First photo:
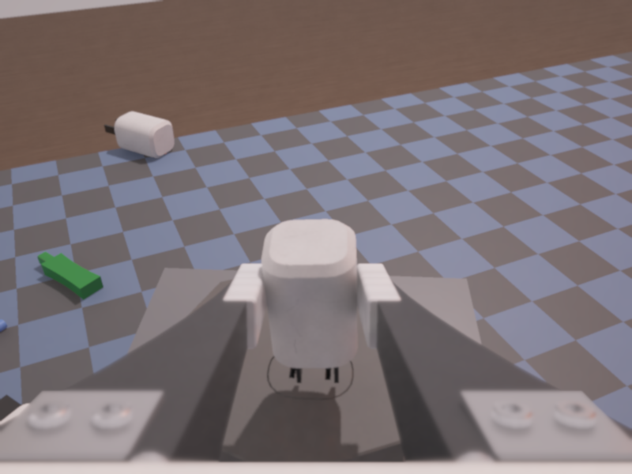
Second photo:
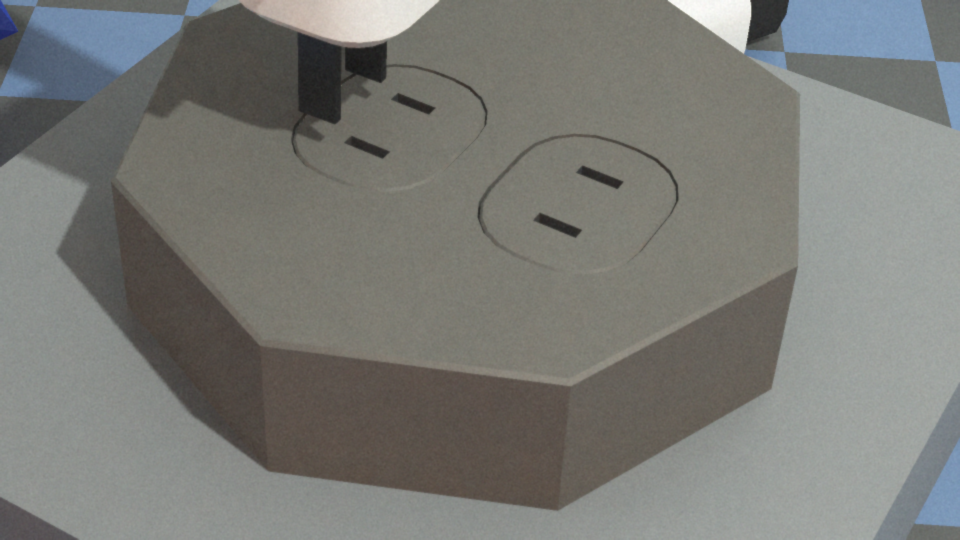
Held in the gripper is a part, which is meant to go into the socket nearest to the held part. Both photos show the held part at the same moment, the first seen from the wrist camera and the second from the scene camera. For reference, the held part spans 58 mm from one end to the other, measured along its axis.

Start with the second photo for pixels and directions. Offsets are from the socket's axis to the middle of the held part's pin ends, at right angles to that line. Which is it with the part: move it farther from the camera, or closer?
Move it closer to the camera, 1 mm.
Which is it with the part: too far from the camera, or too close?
Too far from the camera, 1 mm.
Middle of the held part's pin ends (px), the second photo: (342, 96)
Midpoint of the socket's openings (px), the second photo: (390, 125)
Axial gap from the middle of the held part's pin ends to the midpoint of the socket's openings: 5 mm
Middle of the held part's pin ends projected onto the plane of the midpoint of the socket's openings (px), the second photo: (343, 121)
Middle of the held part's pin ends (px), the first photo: (318, 376)
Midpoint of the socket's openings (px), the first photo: (310, 371)
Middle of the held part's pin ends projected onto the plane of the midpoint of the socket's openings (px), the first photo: (318, 385)
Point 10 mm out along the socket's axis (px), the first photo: (310, 351)
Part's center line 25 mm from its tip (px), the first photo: (314, 323)
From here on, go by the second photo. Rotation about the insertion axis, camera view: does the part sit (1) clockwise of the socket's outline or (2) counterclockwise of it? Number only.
2
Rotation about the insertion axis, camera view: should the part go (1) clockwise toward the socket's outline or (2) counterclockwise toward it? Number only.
1
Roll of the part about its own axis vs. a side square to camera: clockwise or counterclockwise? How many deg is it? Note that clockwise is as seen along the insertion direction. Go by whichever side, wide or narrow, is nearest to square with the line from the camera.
32° clockwise
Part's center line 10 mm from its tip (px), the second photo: (343, 38)
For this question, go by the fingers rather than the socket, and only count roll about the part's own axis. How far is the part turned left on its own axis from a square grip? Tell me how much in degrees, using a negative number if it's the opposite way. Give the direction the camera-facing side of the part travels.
2
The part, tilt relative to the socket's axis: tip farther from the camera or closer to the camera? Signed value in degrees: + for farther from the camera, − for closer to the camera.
-2
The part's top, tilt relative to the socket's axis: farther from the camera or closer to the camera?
Farther
